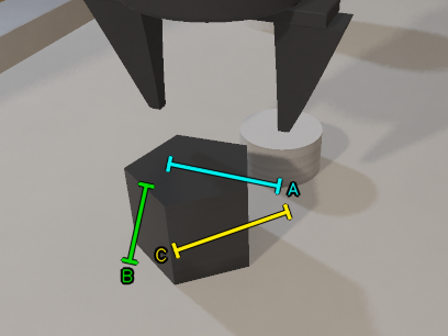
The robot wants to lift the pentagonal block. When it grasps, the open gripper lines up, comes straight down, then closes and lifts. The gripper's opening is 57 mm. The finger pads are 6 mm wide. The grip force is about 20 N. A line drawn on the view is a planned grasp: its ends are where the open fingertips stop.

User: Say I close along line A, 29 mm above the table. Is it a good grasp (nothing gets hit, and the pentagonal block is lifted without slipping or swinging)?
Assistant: Yes
